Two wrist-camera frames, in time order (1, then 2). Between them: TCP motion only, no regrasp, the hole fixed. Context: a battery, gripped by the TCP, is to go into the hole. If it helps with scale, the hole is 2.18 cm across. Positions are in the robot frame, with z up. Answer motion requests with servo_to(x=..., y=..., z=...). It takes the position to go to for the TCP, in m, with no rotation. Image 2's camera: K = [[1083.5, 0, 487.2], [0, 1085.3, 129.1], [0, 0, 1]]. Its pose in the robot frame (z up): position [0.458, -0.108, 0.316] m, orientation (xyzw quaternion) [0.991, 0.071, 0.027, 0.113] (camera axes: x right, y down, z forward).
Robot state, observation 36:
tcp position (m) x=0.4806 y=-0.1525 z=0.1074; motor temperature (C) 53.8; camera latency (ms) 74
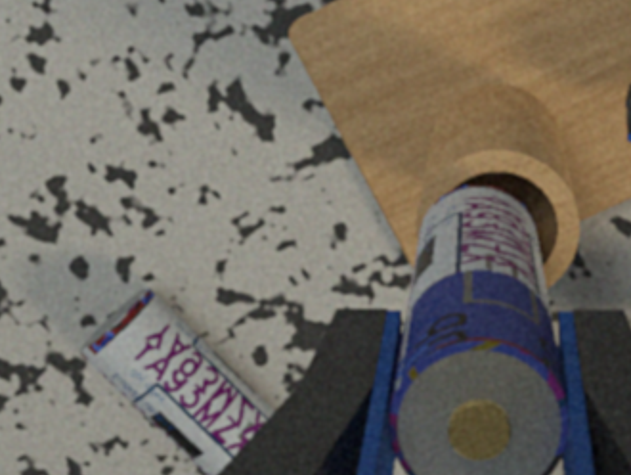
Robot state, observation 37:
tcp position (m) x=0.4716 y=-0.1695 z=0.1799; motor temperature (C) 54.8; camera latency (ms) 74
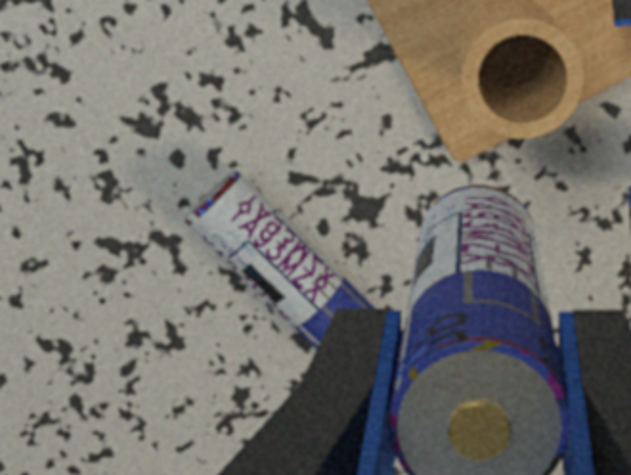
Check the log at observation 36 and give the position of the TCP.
x=0.4806 y=-0.1525 z=0.1074

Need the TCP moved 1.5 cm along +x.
servo_to(x=0.4866, y=-0.1695, z=0.1799)
